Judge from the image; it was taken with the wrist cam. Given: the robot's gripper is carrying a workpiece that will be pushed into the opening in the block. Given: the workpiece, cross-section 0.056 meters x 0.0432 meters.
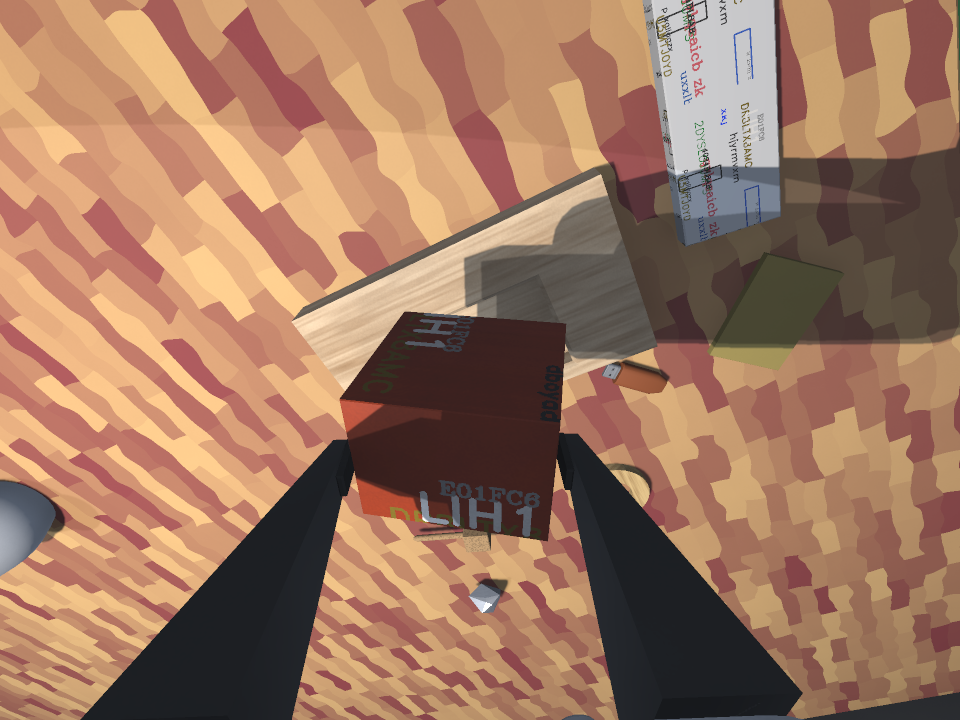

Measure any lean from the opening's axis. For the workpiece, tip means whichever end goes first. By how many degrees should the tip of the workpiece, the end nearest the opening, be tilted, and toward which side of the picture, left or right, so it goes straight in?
8.8° to the left
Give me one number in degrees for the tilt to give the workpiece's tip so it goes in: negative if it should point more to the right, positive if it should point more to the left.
+8.8°
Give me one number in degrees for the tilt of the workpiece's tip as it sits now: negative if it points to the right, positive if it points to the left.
-8.8°
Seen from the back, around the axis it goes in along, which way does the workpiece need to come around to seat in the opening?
Counterclockwise
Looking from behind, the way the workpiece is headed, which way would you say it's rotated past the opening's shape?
Clockwise.
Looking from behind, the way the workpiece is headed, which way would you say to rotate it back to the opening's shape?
Counterclockwise.
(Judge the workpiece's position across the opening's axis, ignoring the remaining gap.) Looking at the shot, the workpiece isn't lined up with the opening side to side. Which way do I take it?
Right
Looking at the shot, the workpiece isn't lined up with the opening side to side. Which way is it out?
Left
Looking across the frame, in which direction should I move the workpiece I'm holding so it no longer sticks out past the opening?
To the right.
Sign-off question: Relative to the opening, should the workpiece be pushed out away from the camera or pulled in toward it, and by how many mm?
Out away from the camera, 18 mm
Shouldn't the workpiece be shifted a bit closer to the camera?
No
